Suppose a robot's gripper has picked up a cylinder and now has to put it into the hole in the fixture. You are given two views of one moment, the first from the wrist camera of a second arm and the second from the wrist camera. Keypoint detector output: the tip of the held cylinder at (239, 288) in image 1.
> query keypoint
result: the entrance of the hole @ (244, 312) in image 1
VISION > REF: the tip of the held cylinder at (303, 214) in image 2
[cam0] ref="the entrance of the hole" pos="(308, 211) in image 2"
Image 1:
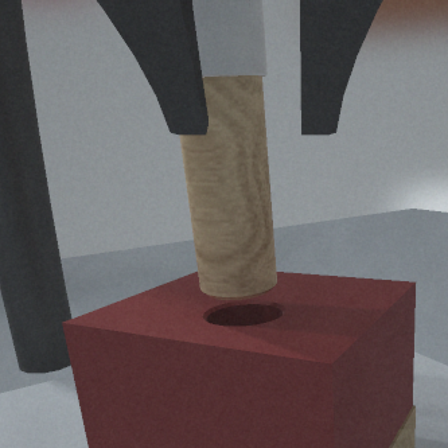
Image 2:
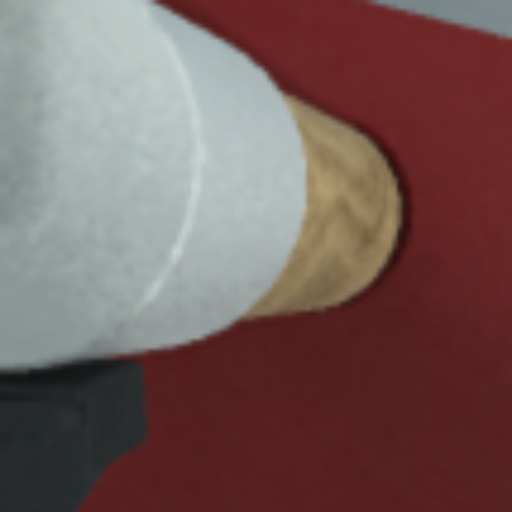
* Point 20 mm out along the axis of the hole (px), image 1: (240, 264)
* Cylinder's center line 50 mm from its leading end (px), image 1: (225, 158)
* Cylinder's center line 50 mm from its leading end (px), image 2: (215, 199)
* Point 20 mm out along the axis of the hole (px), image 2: (280, 215)
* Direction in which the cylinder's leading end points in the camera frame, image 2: [0.40, -0.03, 0.92]
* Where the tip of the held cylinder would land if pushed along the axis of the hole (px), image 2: (316, 211)
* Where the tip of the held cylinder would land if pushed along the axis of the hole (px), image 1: (241, 312)
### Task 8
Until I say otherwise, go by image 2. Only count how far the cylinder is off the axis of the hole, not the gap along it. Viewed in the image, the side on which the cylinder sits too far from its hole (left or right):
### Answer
Right
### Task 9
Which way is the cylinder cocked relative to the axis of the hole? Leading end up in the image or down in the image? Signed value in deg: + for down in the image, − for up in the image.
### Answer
4
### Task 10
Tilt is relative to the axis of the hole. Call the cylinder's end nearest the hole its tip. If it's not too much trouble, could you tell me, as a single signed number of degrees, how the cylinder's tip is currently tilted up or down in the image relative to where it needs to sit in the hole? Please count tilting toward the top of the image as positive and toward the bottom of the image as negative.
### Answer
-4°
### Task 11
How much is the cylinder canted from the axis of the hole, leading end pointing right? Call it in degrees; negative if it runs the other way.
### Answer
0
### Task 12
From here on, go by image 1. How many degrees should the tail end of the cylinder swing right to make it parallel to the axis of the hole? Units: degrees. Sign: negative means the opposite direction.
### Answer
1
